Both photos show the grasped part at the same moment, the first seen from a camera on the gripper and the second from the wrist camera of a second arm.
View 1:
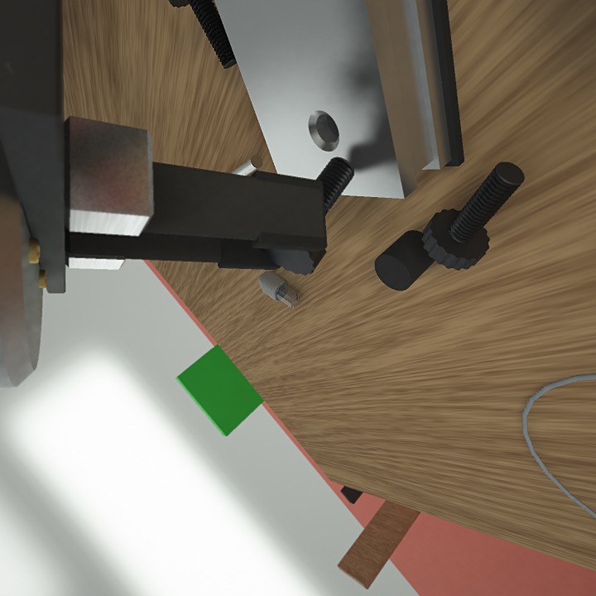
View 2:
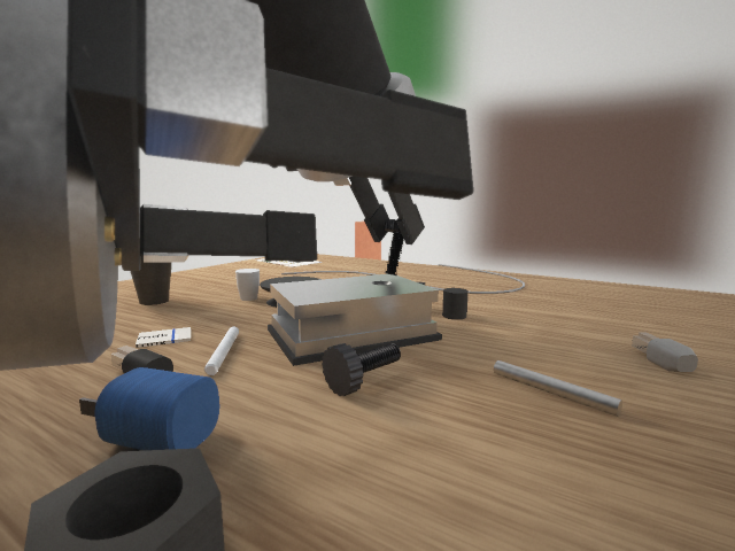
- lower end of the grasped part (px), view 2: [390, 274]
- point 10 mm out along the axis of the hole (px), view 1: [303, 143]
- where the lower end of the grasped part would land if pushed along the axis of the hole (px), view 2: [390, 279]
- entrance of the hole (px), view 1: [323, 131]
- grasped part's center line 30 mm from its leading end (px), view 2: [399, 234]

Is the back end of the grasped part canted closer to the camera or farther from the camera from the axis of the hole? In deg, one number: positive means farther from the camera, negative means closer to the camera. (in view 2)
11

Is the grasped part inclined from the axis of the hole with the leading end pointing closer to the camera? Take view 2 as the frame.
yes
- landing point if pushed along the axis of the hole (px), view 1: [349, 163]
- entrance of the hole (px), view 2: [381, 283]
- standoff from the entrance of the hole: 3.7 mm
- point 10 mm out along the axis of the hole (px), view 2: [381, 269]

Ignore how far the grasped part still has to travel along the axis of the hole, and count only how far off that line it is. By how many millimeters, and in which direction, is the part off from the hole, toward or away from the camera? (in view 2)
12.6 mm away from the camera

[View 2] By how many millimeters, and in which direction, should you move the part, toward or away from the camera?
12.6 mm toward the camera
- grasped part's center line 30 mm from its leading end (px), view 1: [296, 230]
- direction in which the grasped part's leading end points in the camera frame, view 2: [-0.21, 0.98, 0.01]
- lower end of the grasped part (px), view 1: [342, 167]

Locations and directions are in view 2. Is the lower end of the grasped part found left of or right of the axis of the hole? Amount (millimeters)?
right, 6.4 mm

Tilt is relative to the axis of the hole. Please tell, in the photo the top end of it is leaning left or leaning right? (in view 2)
right

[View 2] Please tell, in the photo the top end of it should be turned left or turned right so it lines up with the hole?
left
